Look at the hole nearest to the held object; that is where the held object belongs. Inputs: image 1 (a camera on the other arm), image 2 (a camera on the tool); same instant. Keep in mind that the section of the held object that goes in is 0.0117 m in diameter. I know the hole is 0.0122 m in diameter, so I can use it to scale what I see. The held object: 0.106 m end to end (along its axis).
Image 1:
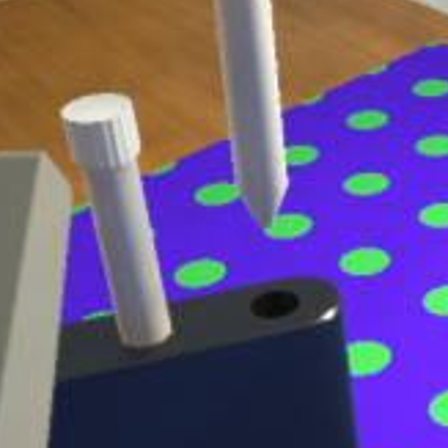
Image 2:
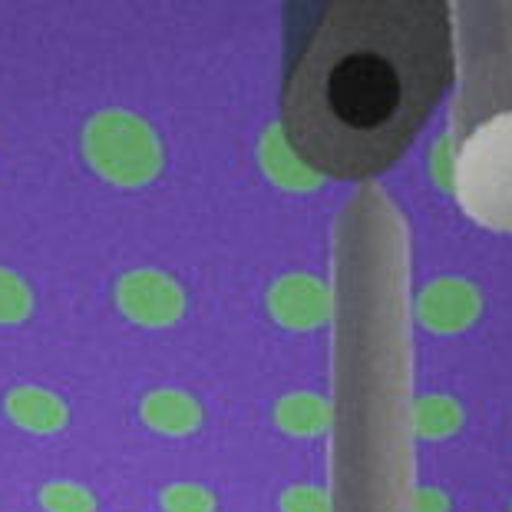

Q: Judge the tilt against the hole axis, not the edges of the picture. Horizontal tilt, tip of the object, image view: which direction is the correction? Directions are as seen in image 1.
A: Right

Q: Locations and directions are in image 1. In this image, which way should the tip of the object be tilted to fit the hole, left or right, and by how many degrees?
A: Right, 2 degrees

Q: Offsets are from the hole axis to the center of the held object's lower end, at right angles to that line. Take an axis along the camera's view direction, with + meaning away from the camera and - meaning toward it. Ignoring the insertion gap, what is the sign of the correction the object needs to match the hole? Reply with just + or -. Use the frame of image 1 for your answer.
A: -

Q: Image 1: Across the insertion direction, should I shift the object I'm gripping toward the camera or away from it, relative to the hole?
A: I should shift it toward the camera.
